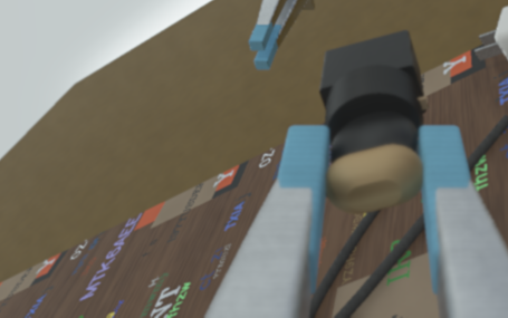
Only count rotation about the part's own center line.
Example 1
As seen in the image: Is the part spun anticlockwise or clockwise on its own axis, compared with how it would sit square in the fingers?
Anticlockwise
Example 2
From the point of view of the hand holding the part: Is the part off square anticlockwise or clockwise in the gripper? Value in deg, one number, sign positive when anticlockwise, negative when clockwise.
16.0
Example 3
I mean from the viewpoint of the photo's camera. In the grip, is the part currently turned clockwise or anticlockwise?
Anticlockwise
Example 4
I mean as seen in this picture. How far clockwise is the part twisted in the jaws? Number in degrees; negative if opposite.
-16.0
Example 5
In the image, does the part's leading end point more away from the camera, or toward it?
Away
